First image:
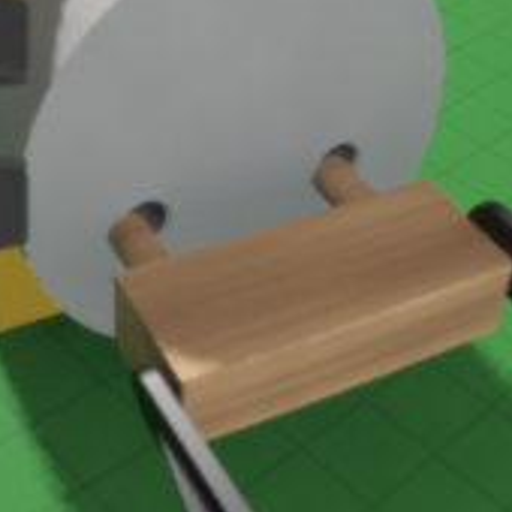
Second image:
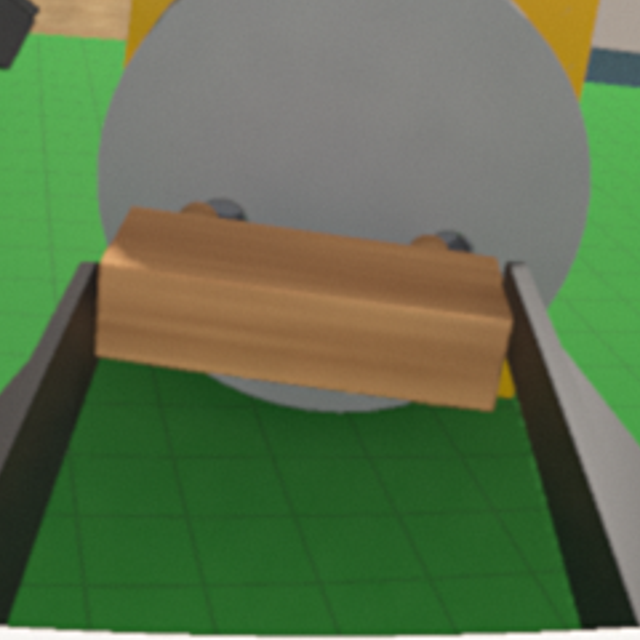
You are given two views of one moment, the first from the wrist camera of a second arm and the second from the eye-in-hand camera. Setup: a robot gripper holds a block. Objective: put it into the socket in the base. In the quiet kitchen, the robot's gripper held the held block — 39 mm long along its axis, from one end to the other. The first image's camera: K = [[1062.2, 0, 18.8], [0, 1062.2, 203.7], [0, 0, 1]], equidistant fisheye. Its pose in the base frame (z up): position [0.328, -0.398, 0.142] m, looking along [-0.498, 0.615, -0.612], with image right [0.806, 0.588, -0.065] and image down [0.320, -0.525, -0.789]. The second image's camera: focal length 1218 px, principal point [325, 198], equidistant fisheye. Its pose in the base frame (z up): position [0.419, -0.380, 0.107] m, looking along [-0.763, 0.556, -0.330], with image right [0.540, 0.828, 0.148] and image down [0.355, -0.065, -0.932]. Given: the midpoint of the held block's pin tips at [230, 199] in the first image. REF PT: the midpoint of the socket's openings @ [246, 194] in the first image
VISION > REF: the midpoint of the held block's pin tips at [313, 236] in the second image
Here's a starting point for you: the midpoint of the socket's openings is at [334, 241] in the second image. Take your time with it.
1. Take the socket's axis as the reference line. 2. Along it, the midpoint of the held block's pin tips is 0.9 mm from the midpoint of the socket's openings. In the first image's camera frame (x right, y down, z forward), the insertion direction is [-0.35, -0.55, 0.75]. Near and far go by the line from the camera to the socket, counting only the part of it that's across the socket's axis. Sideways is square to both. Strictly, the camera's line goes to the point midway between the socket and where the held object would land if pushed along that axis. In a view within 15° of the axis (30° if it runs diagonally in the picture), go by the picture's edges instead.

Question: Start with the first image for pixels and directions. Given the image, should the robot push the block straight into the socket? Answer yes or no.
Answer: No. Shift the block 2.6 mm right and 2.6 mm away from the camera. Then slide it straight in.
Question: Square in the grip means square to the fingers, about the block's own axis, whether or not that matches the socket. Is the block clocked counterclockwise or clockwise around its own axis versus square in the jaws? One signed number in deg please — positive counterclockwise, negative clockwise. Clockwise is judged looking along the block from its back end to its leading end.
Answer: -7.8
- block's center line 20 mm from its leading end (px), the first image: [292, 274]
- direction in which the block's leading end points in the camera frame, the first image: [-0.32, -0.56, 0.76]
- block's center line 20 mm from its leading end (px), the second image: [306, 285]
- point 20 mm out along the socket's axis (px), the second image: [335, 291]
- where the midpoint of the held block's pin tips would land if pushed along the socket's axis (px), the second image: [313, 234]
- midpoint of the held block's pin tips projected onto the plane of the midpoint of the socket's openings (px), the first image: [228, 196]
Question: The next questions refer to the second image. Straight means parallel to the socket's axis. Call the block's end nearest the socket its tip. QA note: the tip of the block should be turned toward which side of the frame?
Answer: Left
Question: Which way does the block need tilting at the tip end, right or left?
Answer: Left
